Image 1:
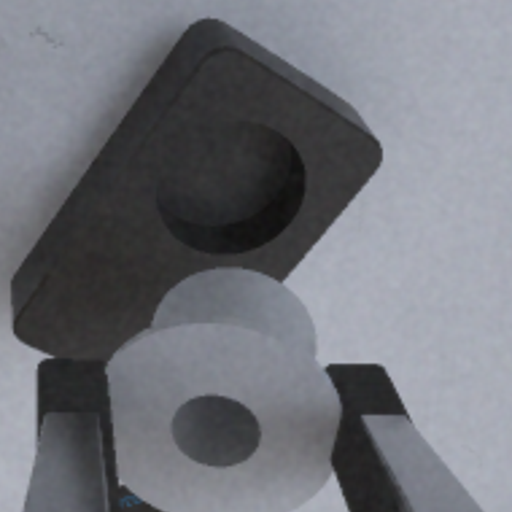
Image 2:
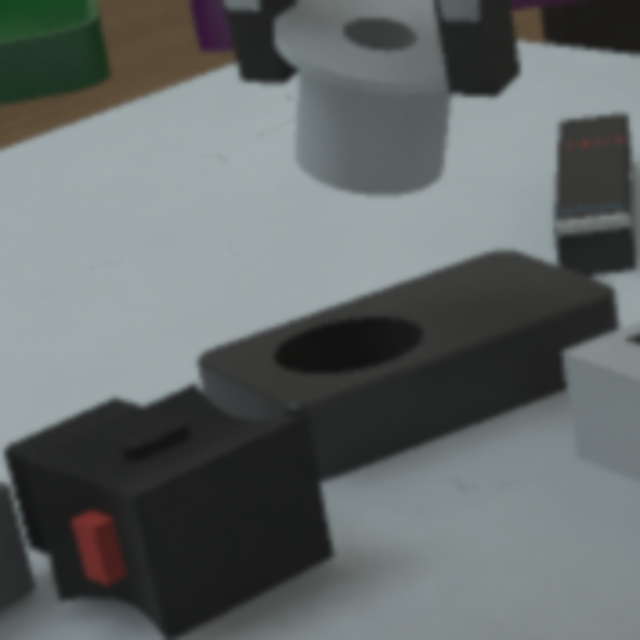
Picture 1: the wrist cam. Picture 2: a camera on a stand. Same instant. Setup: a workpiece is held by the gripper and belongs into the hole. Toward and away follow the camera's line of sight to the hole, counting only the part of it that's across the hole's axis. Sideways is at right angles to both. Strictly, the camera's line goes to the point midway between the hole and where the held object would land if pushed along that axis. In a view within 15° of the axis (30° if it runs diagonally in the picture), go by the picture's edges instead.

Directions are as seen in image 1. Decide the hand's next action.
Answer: Tilt the workpiece's back end 15° right and 11° farther from the camera, pivoting on its leading end. Move the workpiece 8.5 mm right and 6.8 mm closer to the camera. Then slide it straight in.
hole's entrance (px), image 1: (232, 190)
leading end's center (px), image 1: (233, 341)
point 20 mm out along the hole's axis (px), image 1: (257, 251)
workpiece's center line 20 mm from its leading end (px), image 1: (218, 418)
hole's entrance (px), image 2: (348, 344)
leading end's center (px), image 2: (369, 158)
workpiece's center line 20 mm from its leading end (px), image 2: (378, 51)
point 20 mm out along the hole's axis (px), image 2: (328, 236)
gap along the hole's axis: 30.7 mm
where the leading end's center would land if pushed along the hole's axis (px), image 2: (398, 325)
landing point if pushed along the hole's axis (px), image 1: (199, 236)
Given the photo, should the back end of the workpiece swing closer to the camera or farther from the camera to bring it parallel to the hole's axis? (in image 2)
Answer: farther
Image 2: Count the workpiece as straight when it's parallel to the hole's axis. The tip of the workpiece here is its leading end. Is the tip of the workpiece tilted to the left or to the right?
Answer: The tip is tilted to the left.
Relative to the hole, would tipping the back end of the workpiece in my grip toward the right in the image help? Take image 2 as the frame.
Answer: No
